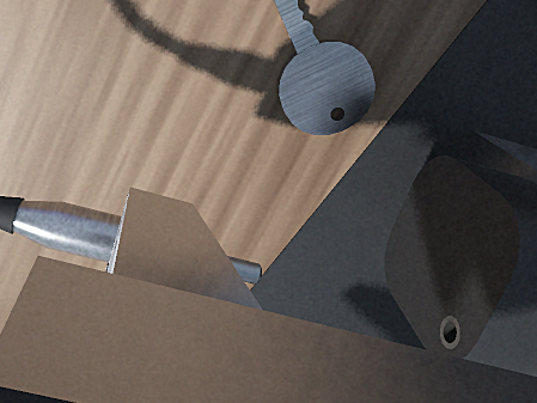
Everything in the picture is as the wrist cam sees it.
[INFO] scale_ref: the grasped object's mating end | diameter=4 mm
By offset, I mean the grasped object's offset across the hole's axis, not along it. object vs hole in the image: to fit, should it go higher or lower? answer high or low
low
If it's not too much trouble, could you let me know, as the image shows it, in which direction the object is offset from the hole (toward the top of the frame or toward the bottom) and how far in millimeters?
Toward the top of the frame, 2 mm
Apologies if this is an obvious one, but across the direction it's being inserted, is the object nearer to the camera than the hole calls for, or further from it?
nearer
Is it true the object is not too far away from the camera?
Yes
